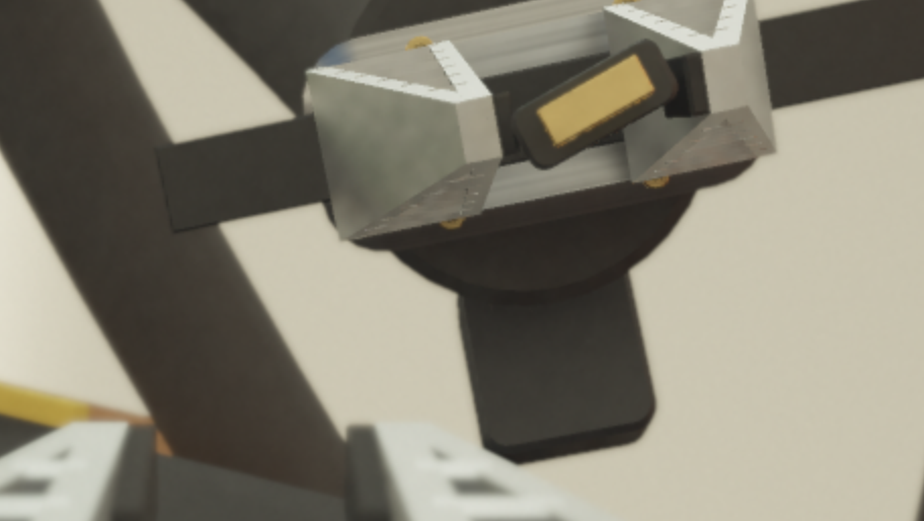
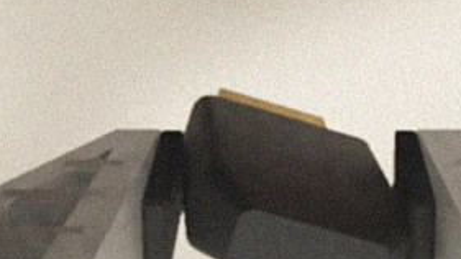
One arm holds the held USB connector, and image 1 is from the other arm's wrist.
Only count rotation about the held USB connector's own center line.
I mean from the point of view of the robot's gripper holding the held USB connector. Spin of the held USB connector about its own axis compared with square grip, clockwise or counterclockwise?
clockwise
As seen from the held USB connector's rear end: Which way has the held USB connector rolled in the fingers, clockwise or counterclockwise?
clockwise
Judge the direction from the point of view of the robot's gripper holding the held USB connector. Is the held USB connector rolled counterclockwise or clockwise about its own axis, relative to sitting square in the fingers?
clockwise
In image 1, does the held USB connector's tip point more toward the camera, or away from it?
toward
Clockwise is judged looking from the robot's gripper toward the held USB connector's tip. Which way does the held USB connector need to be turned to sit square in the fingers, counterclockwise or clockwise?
counterclockwise
